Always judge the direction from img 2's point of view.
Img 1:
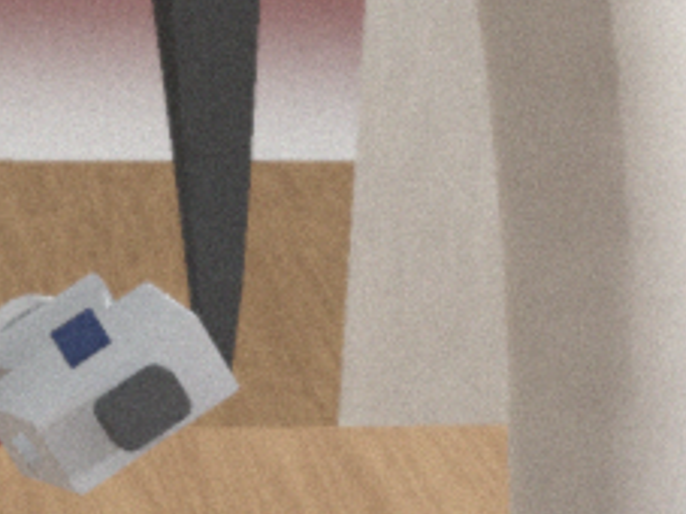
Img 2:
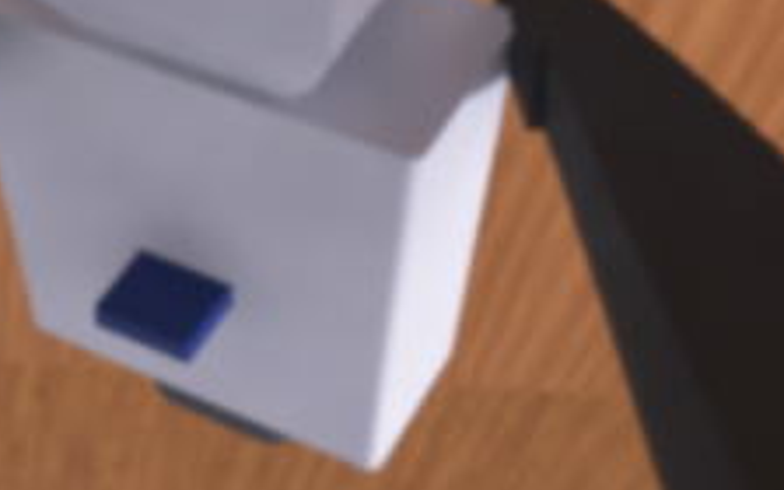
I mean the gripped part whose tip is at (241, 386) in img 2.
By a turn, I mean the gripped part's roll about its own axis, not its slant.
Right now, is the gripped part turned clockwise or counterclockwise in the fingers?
Clockwise
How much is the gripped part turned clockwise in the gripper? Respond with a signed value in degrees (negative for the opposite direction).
30.1
